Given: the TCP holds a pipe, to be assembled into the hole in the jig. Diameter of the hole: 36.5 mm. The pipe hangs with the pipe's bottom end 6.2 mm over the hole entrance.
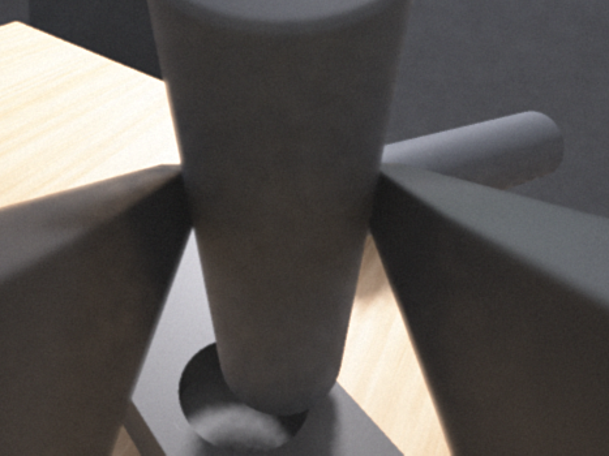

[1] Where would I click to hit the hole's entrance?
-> [245, 390]
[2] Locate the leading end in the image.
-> [281, 351]
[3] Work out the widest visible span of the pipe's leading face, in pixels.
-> 122
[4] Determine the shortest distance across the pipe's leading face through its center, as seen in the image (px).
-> 119
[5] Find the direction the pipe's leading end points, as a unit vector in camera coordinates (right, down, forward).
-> [-0.02, 0.64, 0.76]
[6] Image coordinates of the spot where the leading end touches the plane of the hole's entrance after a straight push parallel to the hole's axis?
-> [277, 366]
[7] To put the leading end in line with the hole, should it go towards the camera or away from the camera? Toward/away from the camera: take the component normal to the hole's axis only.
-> Towards
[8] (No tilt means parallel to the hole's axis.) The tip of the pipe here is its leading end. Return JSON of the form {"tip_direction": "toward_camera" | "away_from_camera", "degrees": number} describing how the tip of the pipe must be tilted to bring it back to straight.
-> {"tip_direction": "toward_camera", "degrees": 20}
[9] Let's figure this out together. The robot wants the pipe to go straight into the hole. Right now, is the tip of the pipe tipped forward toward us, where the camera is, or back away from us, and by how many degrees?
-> Back away from us, 20 degrees.
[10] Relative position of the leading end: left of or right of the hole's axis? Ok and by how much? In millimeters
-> 7.3 mm right
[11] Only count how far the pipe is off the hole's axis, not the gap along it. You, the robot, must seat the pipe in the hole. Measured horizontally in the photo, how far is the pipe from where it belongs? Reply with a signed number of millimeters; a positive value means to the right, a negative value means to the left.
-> +7.3 mm
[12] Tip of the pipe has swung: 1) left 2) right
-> 2
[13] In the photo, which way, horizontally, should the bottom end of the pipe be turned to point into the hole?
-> Left
